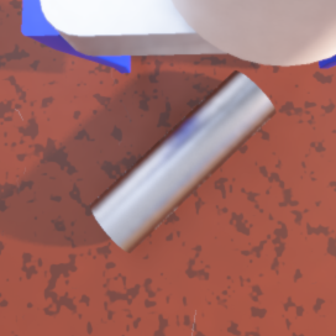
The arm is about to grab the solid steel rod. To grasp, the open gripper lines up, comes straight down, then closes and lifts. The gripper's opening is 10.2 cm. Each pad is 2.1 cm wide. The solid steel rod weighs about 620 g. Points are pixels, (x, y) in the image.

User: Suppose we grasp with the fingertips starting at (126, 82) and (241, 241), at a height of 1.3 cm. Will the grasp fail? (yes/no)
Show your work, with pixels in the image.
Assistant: Way in: clear.
The fingers overlap it by 1.9 cm from their tips.
Width at the pads: 3.3 cm
Once gripped, the pads press on it about 5° from head-on.
Weight: about 620 g
Center of mass: (184, 158), 0.2 cm horizontally from the middle of where it's gripped
The pads can hold that.
Answer: no
